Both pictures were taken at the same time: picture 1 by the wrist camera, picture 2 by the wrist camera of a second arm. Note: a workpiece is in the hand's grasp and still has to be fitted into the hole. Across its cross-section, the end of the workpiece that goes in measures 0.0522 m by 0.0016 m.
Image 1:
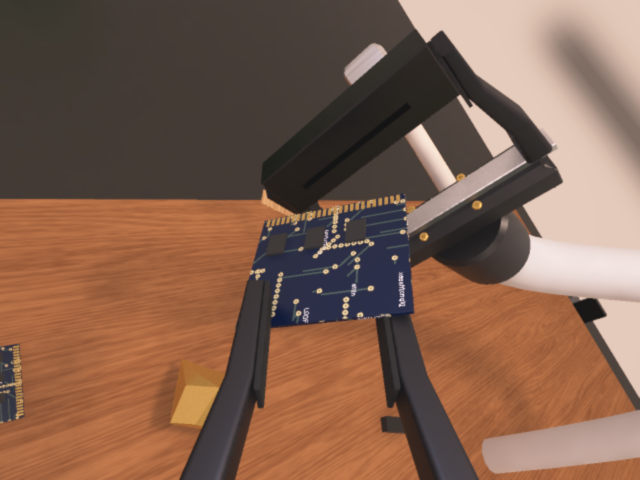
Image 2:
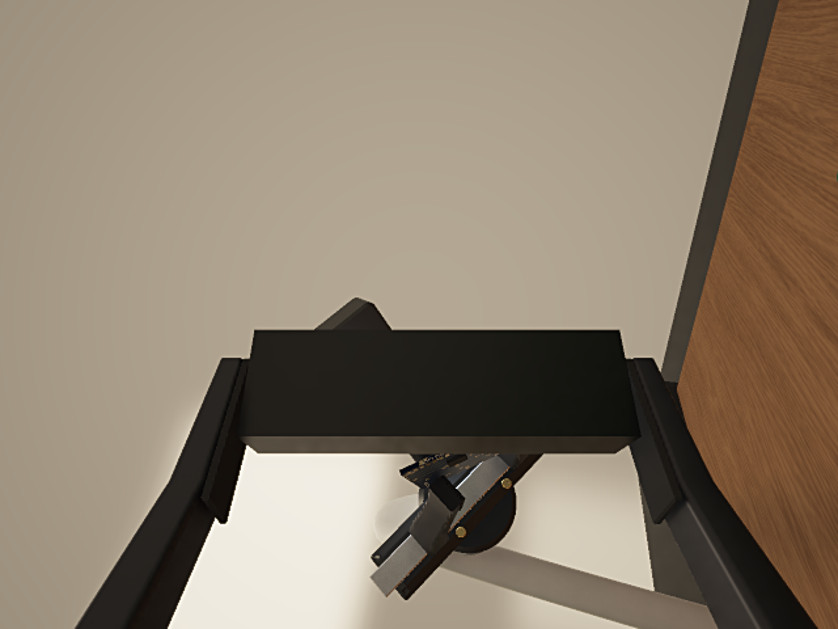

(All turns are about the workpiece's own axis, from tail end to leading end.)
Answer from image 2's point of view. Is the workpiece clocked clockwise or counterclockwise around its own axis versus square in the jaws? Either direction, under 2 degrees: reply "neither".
Clockwise
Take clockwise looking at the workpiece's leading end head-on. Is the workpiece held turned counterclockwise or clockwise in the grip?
Clockwise
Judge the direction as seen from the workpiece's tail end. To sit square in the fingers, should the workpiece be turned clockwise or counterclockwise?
Clockwise
